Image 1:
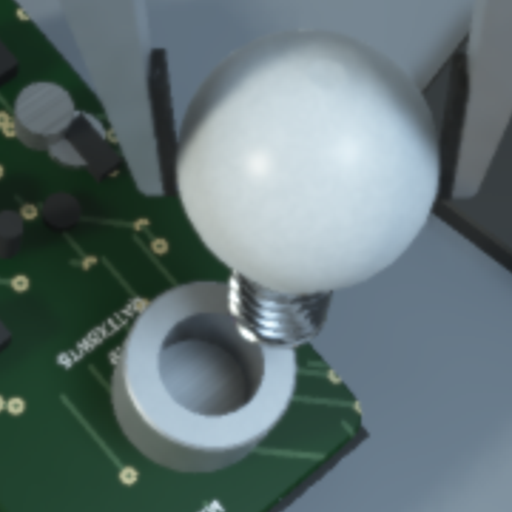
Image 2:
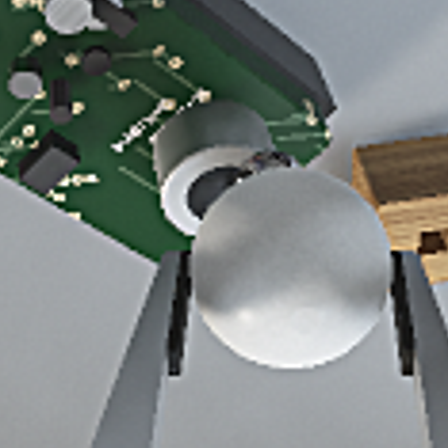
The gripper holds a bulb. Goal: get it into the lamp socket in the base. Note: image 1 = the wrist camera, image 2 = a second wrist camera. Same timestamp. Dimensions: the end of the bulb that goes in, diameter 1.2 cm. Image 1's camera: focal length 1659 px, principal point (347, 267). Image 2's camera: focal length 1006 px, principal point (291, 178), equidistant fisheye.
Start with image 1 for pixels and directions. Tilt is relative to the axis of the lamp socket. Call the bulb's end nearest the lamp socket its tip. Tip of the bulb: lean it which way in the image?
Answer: Left

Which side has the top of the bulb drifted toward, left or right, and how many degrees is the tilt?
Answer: Left, 4°

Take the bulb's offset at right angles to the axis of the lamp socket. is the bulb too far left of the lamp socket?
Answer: no

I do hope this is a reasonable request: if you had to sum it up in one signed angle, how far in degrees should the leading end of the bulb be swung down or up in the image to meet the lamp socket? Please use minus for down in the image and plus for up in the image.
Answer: +16°

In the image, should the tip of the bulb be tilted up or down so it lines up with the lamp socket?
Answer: up

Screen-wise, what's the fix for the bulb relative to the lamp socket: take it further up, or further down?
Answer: Take it further down on the screen.

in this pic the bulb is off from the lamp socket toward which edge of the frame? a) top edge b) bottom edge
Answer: a

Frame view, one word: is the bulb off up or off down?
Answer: up
